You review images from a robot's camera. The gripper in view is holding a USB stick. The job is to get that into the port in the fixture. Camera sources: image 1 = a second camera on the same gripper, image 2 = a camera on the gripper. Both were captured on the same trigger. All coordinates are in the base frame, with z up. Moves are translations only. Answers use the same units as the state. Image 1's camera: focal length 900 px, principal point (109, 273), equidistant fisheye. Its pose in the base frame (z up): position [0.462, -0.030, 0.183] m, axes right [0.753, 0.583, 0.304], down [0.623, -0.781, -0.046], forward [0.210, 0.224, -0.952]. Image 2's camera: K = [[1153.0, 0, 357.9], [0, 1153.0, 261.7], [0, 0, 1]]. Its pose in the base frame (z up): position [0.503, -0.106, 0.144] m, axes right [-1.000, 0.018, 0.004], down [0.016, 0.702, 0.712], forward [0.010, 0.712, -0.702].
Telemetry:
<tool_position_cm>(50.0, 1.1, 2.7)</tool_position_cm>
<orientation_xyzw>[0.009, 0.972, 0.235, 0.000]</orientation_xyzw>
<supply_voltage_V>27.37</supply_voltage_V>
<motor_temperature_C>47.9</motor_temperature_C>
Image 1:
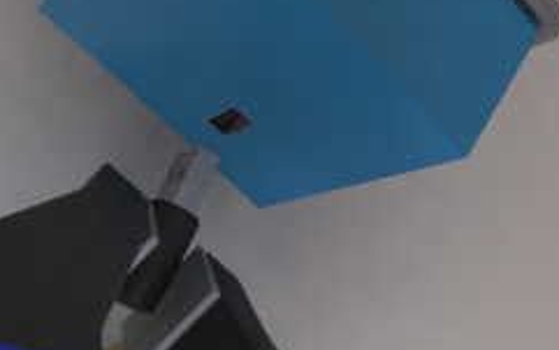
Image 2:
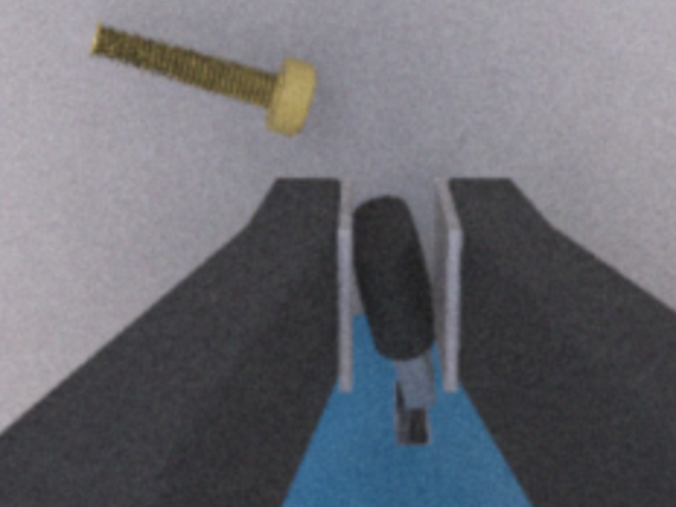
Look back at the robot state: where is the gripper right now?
(50.0, 1.1, 2.7)
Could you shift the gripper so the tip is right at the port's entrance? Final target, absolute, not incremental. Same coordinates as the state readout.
(50.1, 2.0, 2.6)
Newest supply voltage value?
27.37 V
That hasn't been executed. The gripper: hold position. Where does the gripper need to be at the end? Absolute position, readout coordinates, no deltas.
(50.0, 1.1, 2.7)
